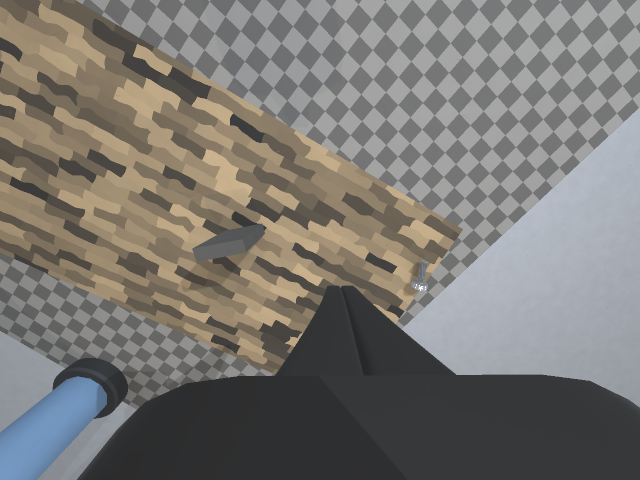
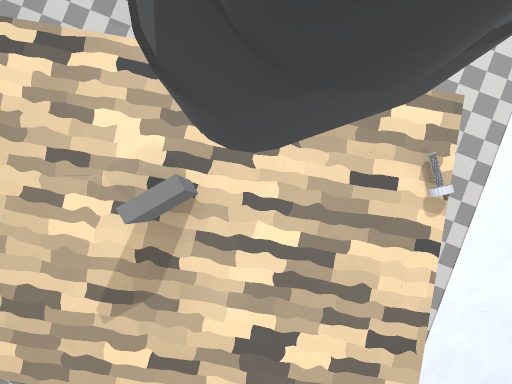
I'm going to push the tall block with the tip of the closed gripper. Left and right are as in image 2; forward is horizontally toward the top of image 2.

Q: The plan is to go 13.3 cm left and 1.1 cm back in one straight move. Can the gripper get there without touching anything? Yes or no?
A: Yes
